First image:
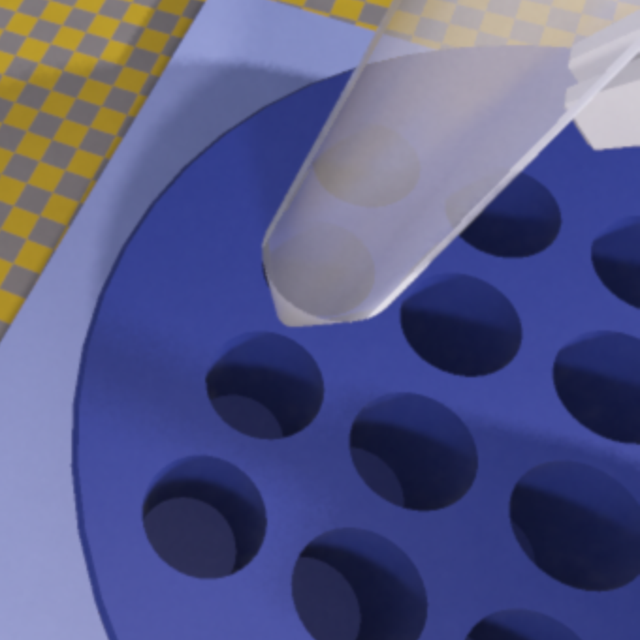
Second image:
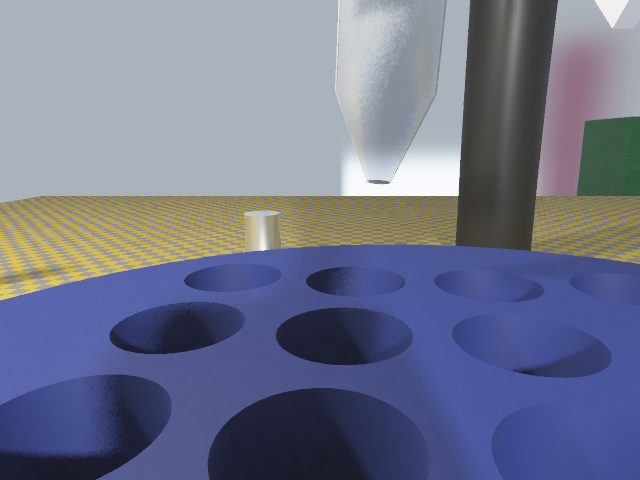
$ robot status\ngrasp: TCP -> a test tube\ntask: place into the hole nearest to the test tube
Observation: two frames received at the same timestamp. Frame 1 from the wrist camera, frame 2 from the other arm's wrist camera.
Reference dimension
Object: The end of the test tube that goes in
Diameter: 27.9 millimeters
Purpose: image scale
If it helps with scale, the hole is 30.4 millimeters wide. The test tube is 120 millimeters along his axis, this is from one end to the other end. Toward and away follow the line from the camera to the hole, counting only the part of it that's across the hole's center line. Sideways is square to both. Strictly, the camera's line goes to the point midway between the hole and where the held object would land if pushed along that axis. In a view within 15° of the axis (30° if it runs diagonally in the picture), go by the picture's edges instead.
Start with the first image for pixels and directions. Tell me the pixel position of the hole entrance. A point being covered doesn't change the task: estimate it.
(264, 383)
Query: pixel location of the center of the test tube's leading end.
(291, 313)
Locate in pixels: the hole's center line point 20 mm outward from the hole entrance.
(279, 355)
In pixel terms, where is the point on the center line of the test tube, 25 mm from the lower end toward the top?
(331, 259)
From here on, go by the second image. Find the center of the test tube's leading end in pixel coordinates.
(378, 182)
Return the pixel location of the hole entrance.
(355, 280)
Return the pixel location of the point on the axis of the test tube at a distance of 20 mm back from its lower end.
(383, 111)
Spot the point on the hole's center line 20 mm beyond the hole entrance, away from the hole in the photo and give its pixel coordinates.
(355, 215)
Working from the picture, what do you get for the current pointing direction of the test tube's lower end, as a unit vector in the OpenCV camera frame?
[-0.03, 0.95, 0.31]
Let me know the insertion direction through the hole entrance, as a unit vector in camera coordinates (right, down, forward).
[0.01, 0.98, 0.21]
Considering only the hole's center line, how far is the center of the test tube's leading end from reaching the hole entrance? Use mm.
29.8 mm
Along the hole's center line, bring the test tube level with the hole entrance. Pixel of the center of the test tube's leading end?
(377, 279)
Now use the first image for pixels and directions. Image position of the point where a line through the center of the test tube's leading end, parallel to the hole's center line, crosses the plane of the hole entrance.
(268, 360)
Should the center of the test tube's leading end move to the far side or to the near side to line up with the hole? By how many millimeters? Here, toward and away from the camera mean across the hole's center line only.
near side, 6.5 mm
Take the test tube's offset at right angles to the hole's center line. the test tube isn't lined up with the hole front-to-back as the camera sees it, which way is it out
back, away from the camera
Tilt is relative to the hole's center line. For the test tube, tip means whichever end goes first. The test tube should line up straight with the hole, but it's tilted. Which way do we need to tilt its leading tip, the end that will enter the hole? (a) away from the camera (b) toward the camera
a
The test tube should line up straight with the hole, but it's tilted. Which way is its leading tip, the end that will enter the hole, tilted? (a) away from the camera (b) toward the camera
b
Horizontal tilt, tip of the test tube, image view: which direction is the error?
Left
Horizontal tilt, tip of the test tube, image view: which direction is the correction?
Right
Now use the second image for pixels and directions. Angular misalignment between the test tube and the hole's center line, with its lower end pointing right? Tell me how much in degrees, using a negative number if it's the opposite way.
-3
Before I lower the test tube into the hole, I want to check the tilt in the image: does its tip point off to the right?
No
